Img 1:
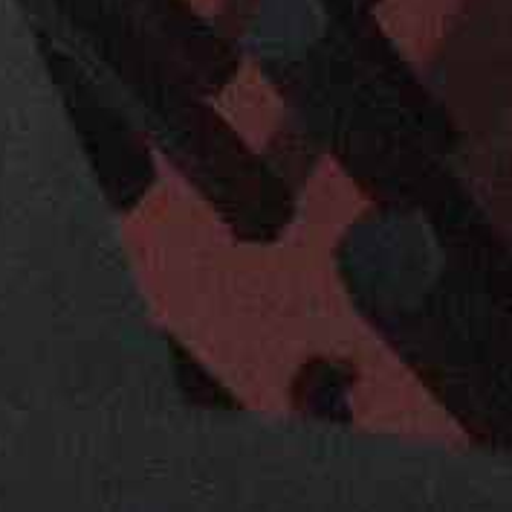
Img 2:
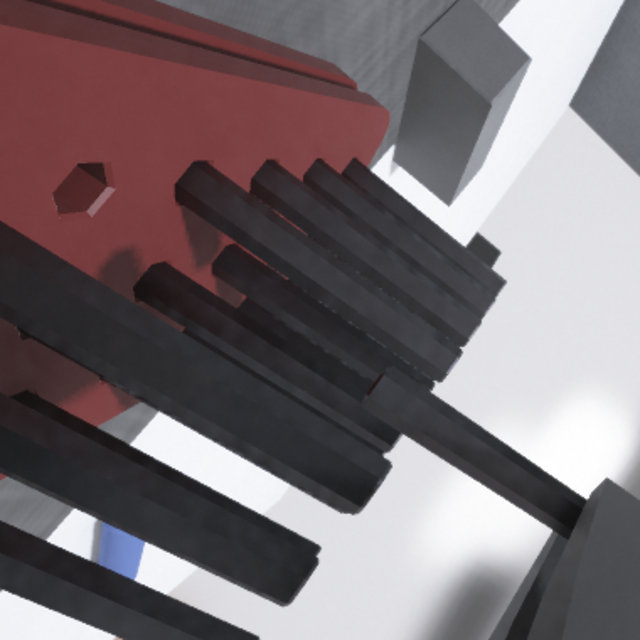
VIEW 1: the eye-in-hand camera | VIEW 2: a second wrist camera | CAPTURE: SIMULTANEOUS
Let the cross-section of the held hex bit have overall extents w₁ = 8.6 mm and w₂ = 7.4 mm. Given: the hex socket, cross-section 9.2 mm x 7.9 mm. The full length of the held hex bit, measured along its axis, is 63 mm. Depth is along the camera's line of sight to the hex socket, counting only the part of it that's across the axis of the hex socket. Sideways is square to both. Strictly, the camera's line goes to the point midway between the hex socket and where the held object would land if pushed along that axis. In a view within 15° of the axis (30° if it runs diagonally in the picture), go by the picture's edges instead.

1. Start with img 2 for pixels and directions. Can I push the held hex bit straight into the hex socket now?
Yes. It's lined up and straight, so guide it straight in.
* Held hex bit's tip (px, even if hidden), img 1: (121, 178)
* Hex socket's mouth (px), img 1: (325, 389)
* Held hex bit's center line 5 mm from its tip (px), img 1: (94, 150)
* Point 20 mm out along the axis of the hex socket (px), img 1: (238, 300)
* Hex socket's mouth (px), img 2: (85, 191)
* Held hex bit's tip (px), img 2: (374, 384)
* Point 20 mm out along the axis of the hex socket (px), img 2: (231, 288)
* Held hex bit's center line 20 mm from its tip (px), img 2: (476, 452)
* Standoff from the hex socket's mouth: 43.7 mm
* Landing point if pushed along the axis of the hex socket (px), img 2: (85, 192)
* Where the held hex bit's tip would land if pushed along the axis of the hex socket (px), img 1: (327, 388)

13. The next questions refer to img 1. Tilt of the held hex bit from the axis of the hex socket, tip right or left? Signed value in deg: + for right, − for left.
0.0
